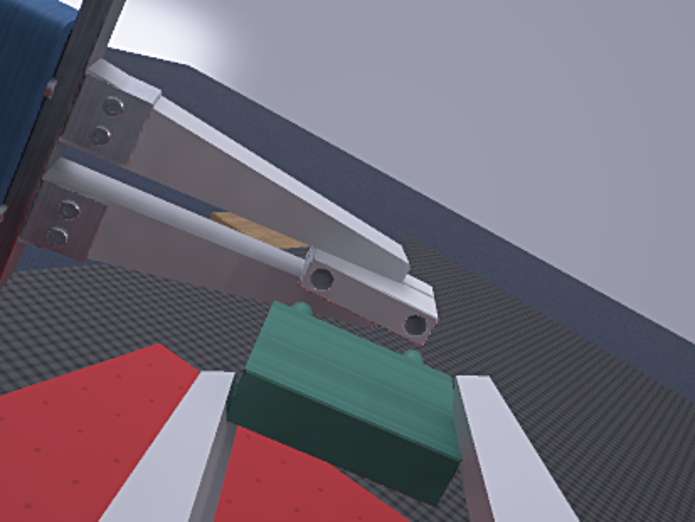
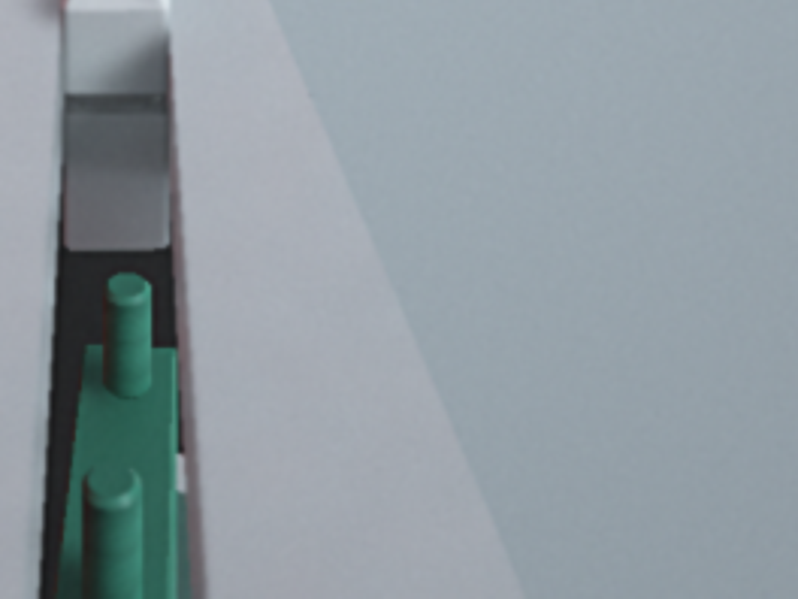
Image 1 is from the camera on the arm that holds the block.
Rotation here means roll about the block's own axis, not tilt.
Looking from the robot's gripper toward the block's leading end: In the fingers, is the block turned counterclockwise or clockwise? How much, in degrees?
Clockwise, 22 degrees
